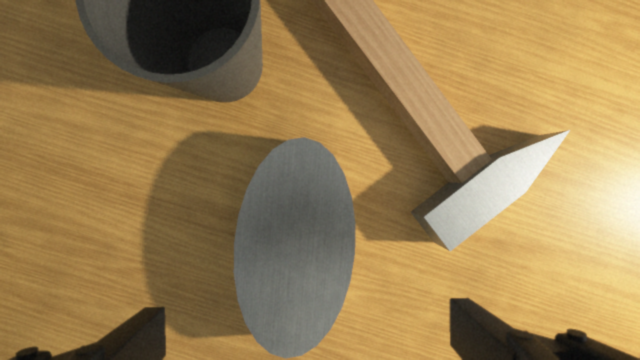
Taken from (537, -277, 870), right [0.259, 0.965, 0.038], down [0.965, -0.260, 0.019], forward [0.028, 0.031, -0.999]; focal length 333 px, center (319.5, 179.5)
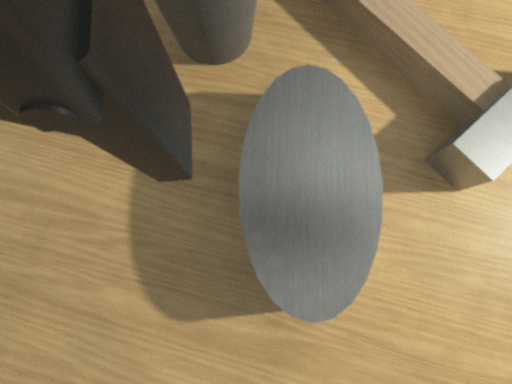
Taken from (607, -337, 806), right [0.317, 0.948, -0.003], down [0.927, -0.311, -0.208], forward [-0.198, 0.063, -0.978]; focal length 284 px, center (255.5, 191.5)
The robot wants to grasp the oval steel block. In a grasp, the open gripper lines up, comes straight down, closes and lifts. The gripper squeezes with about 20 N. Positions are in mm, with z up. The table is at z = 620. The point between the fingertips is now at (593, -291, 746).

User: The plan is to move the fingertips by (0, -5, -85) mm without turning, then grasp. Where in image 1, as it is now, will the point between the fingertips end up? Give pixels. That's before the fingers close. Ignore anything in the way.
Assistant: (301, 268)

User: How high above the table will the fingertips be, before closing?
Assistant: 41 mm

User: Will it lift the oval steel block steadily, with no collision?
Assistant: No

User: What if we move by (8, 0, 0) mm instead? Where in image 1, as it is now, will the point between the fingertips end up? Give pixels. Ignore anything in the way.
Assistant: (315, 346)

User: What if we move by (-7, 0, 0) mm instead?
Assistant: (305, 309)
